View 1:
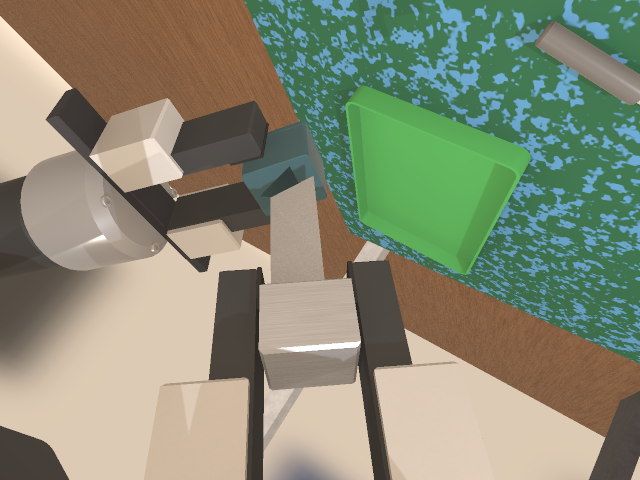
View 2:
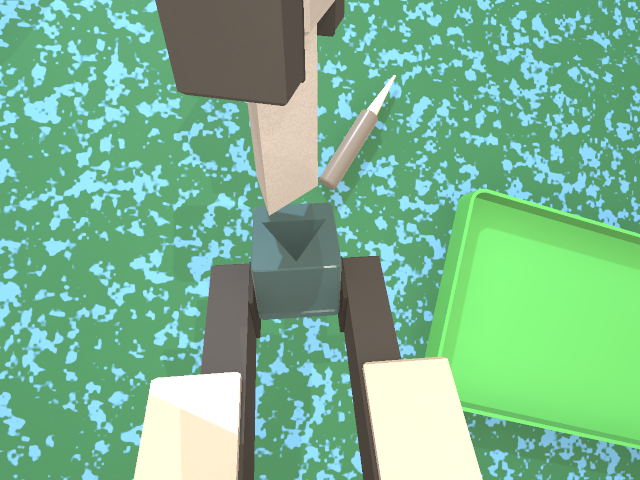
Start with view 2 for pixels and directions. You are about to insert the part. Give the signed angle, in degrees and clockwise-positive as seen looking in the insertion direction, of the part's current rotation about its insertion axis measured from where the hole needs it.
+18.5°
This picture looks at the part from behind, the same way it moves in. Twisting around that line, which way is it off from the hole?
Clockwise.
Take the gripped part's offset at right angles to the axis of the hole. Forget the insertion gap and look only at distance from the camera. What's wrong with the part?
Too far from the camera.
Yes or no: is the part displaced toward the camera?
No
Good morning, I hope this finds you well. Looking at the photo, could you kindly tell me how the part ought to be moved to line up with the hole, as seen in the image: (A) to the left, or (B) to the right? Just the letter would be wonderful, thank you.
B
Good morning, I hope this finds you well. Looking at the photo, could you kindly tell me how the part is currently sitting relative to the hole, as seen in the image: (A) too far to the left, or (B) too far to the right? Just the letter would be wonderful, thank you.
A
